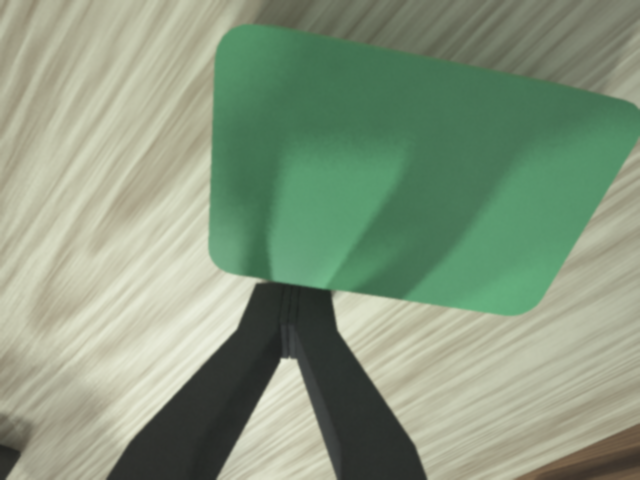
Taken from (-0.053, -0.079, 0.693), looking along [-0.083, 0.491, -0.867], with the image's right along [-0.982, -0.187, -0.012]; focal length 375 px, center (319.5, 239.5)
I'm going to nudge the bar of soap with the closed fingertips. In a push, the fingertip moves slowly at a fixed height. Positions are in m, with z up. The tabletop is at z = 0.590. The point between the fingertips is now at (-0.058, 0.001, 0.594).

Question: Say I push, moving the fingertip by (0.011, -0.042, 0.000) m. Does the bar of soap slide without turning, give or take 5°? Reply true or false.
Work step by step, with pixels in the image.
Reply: The push goes from (293, 300) to (278, 178).
In the image, it goes mostly up.
The center of mass is at (395, 178). Projected to the push's height, it's at (390, 167).
The push's line passes left of the center of mass.
Pushing up, left of the center of mass, turns it clockwise.
Answer: false

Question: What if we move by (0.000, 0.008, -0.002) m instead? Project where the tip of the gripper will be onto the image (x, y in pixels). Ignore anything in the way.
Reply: (290, 313)
